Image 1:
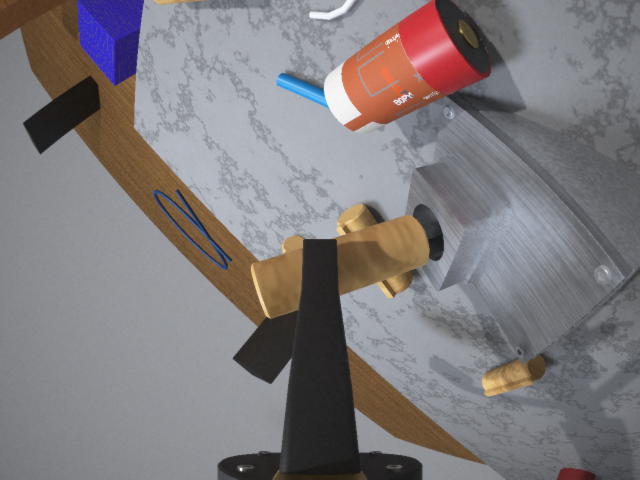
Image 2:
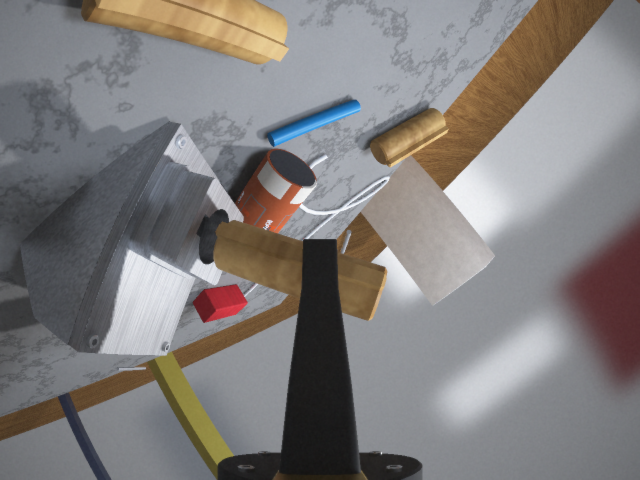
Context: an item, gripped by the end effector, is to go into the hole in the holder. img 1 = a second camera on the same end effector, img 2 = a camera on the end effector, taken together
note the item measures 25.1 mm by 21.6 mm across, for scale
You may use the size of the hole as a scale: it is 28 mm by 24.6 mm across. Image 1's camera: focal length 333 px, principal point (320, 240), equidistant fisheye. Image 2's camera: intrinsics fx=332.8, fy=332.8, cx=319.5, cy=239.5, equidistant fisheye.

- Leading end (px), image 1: (416, 239)
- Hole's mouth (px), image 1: (427, 232)
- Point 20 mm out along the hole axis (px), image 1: (384, 247)
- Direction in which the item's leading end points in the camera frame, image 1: [0.94, -0.30, 0.15]
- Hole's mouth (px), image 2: (214, 237)
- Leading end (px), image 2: (225, 244)
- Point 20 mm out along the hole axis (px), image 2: (256, 251)
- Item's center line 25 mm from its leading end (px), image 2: (280, 262)
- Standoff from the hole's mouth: 6.0 mm
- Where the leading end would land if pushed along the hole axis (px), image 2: (213, 239)
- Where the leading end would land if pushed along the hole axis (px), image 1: (429, 235)
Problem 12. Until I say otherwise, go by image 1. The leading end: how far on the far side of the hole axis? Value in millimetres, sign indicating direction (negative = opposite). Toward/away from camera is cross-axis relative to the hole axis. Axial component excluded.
-0.7
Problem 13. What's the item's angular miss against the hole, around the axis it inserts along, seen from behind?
11 degrees clockwise
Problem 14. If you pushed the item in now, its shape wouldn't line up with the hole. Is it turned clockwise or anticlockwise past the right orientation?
It's turned clockwise past it.
